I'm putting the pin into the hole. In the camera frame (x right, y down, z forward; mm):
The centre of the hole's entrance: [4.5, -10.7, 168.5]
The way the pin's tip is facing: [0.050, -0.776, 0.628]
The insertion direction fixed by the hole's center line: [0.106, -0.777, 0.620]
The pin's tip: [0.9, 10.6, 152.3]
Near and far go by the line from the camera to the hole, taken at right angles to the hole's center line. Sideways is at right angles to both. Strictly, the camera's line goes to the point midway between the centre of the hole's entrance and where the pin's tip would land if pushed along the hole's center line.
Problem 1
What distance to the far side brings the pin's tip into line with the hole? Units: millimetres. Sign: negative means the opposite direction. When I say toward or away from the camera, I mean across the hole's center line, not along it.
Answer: -0.7
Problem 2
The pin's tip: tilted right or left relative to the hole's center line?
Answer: left
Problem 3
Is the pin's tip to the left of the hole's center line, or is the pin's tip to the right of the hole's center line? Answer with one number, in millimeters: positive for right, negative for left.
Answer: -0.7
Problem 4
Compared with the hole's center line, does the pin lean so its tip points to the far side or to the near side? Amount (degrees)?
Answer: far side, 0.6 deg
